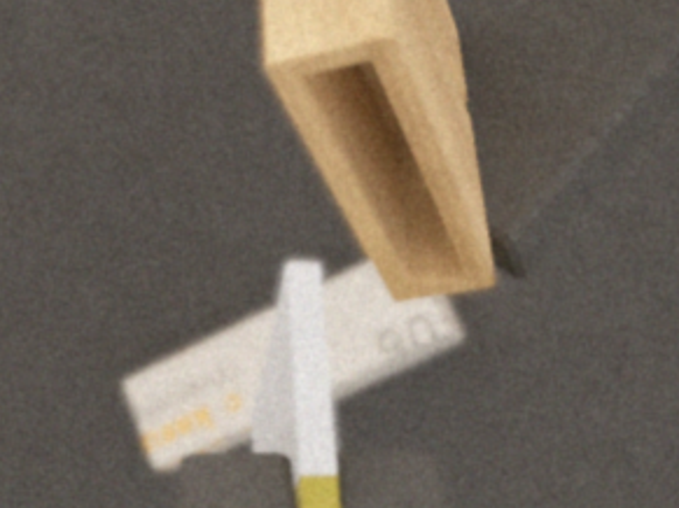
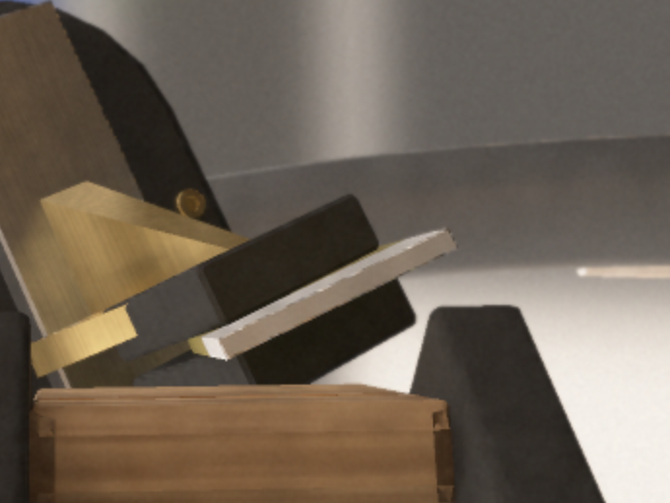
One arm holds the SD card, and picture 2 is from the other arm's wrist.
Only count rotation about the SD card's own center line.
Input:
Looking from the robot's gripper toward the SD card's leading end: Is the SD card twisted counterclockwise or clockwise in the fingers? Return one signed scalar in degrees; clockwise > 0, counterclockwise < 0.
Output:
0

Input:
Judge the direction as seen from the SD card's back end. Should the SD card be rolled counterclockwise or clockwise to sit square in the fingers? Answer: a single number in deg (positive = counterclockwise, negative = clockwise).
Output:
0
